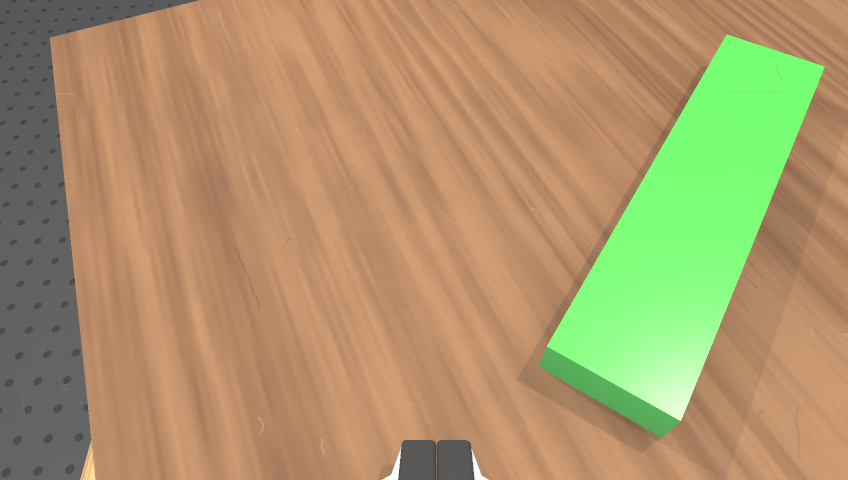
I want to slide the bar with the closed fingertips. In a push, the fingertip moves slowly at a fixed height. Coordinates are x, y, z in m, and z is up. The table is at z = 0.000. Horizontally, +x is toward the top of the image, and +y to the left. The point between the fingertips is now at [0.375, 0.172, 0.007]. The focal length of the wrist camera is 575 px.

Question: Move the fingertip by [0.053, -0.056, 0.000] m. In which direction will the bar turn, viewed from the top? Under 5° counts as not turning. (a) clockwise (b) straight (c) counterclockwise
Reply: b

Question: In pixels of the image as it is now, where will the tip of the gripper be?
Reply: [612, 287]

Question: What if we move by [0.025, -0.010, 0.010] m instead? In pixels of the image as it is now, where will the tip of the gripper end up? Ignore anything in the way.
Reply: [473, 360]

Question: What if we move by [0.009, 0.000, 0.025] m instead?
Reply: [435, 398]

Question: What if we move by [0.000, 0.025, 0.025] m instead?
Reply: [327, 436]

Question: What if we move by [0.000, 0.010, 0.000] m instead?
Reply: [400, 463]

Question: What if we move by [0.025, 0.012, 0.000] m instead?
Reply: [394, 371]
